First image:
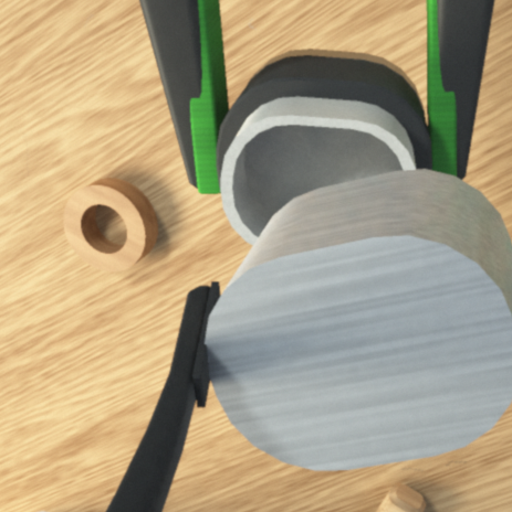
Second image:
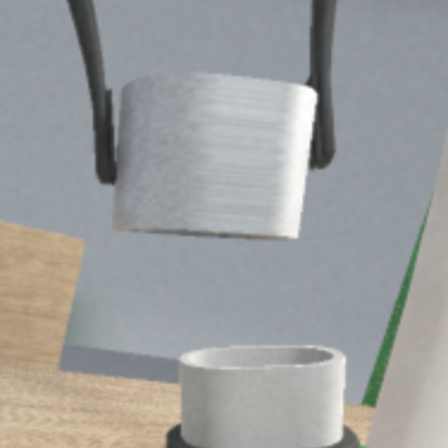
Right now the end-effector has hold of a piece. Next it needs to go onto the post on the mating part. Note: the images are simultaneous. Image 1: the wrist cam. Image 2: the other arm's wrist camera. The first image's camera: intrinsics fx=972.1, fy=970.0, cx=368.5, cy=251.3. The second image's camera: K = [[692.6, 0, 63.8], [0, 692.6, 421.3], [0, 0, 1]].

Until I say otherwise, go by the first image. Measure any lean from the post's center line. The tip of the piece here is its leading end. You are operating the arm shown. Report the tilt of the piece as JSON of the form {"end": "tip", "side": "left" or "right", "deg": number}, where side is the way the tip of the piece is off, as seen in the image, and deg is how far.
{"end": "tip", "side": "right", "deg": 6}

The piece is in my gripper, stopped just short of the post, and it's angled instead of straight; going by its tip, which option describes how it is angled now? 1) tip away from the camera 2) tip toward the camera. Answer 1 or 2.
2

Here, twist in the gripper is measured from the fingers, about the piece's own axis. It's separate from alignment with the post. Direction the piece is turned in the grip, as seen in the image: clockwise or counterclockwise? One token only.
counterclockwise

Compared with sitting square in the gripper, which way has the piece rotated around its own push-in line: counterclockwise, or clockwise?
It has rotated counterclockwise, by 15 degrees.

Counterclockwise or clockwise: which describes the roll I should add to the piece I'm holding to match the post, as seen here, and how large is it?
Clockwise, 19°.

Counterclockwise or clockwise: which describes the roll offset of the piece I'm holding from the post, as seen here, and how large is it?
Counterclockwise, 19°.

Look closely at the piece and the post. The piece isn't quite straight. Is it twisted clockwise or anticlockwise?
anticlockwise

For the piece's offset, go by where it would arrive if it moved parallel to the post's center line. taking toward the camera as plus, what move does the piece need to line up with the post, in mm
+5.0 mm

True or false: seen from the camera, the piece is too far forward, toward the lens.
False

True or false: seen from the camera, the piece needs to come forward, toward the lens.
True

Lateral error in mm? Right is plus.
12.3 mm
